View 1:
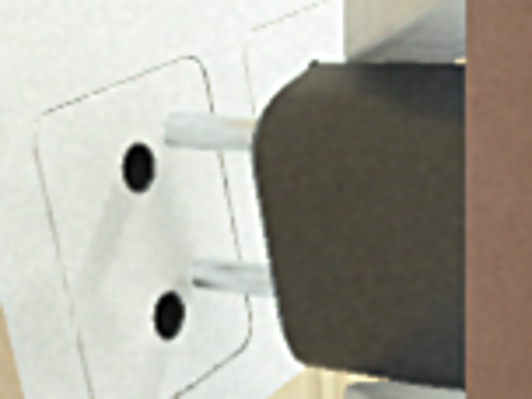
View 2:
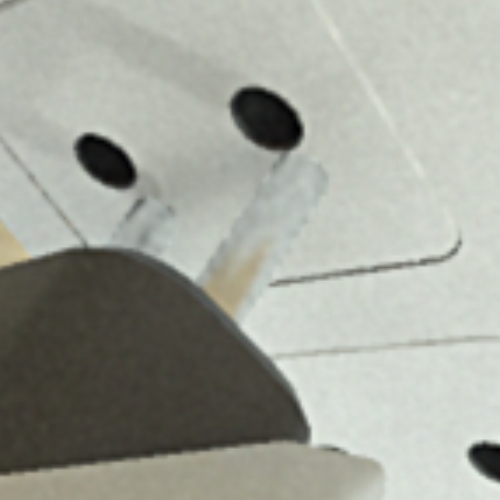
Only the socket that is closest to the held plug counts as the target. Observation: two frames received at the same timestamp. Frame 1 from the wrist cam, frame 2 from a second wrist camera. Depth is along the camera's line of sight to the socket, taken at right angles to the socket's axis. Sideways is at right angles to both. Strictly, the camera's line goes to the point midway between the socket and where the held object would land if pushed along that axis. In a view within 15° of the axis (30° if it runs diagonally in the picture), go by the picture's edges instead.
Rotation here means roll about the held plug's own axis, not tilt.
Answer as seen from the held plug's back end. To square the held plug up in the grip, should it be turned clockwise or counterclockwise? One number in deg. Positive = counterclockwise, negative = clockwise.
-25.8

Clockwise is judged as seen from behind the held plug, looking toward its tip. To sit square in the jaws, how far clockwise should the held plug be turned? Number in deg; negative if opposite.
25.8

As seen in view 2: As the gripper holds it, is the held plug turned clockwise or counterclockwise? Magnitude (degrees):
counterclockwise, 25.8°
